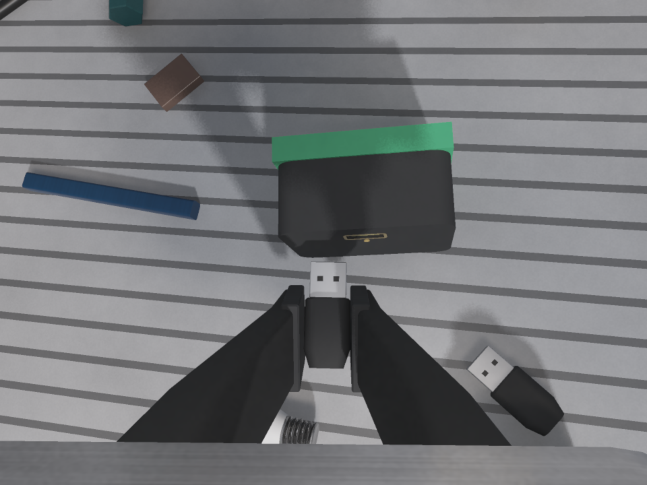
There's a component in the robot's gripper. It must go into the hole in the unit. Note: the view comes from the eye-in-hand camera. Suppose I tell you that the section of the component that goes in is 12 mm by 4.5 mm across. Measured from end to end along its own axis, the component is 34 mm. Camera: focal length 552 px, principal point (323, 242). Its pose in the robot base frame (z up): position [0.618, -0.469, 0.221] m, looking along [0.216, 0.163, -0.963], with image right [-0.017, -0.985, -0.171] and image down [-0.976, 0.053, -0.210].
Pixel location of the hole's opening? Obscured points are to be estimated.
(365, 236)
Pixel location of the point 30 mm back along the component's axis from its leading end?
(326, 354)
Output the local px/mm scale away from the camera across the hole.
0.7
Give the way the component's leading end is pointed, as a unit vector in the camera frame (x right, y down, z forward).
[0.02, -0.97, 0.22]
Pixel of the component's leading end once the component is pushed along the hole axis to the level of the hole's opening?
(328, 236)
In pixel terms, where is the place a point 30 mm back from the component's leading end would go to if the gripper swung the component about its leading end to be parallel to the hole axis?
(330, 354)
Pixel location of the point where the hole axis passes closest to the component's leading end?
(366, 263)
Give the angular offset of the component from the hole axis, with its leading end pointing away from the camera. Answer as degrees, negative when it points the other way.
0.4
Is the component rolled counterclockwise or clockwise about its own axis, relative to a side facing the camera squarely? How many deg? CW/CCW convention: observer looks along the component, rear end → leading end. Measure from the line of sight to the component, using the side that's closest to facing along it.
Counterclockwise, 1.4°
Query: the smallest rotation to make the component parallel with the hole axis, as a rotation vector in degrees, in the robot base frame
[0, -1, 2]
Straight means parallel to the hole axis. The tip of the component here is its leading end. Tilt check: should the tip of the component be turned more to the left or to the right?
left
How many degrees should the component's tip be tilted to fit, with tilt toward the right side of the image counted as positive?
-2.3°
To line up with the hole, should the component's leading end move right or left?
Right
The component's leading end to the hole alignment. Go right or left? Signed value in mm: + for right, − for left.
13
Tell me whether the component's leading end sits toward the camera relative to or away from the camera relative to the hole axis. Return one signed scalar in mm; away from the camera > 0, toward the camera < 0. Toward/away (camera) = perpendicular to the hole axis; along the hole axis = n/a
-2
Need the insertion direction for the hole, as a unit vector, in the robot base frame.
[1.00, 0.00, 0.00]
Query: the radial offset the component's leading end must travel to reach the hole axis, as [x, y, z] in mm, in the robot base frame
[0.0, -12.2, -3.9]
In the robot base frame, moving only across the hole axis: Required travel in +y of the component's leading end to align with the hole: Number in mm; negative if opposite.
-12
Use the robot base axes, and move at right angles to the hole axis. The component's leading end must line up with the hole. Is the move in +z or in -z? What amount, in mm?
-z, 4 mm
